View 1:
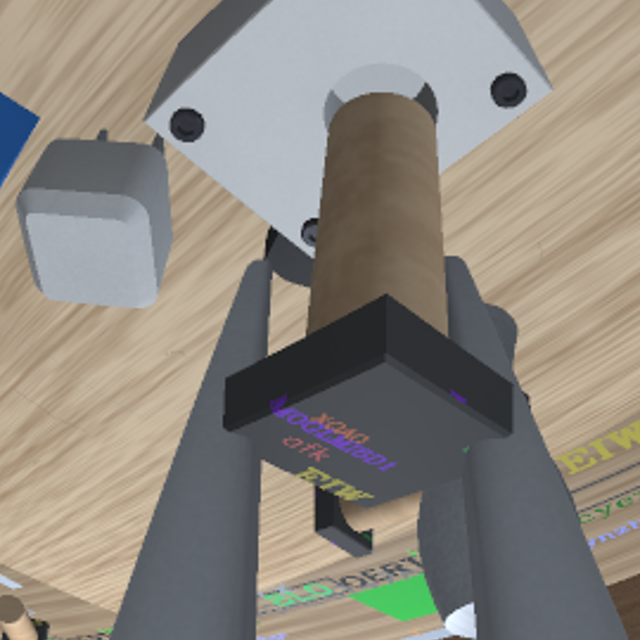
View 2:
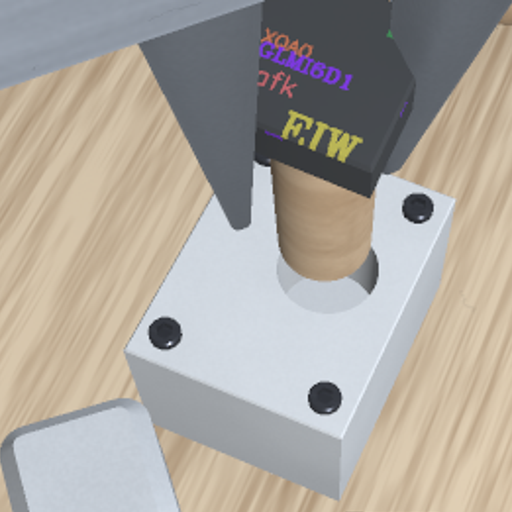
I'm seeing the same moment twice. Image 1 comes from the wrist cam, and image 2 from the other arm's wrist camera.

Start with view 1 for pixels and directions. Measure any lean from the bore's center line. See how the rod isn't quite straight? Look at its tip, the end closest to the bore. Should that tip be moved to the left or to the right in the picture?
Left
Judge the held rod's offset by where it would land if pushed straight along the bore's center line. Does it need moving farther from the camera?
Yes.
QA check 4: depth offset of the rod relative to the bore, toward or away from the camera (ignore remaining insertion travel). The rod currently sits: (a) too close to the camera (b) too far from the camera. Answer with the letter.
a
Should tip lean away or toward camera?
away
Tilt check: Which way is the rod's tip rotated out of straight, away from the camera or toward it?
The tip is rotated 6° toward the camera.
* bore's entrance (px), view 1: (380, 114)
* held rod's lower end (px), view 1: (382, 136)
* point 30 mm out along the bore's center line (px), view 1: (390, 234)
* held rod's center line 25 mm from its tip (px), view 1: (379, 261)
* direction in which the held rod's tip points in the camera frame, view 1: [0.02, -0.65, 0.76]
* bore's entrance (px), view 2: (327, 268)
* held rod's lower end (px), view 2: (324, 238)
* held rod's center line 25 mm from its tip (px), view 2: (324, 164)
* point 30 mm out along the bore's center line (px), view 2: (328, 164)
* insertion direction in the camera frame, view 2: [-0.02, 0.36, 0.93]
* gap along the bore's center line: 8.3 mm
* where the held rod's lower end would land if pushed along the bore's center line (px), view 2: (324, 264)
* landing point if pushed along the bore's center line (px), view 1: (380, 108)
